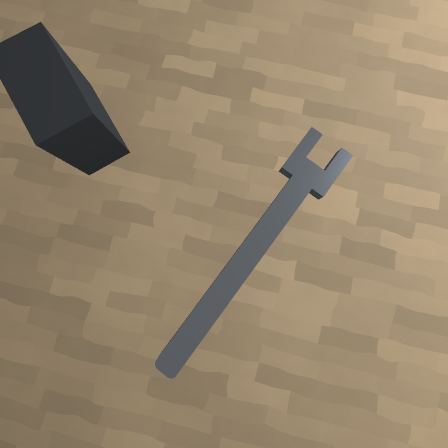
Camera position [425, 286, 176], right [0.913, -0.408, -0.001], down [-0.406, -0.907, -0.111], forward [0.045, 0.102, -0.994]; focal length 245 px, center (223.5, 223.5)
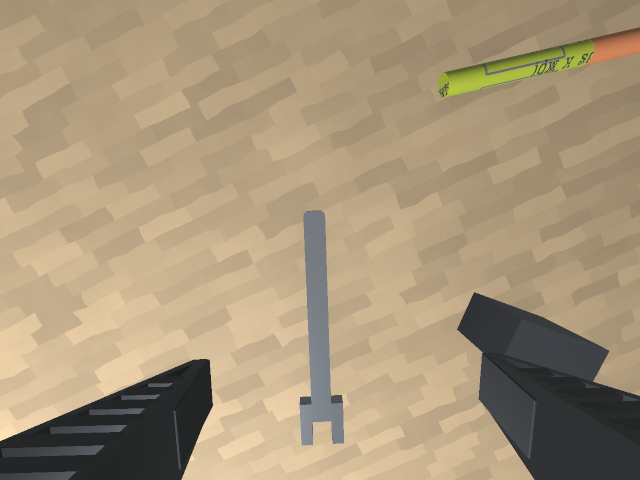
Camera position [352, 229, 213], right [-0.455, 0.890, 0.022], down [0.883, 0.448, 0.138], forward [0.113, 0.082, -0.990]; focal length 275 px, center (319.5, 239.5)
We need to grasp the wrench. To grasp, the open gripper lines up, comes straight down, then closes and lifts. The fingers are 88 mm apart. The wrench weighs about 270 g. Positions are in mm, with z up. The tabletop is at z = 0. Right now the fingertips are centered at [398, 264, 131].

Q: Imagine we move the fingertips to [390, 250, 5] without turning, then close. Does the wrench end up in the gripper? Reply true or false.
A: true

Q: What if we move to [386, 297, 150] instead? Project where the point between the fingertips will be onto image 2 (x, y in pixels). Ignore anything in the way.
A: [487, 438]

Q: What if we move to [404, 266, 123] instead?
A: [342, 380]

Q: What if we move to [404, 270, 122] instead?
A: [351, 386]

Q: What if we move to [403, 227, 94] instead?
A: [259, 303]
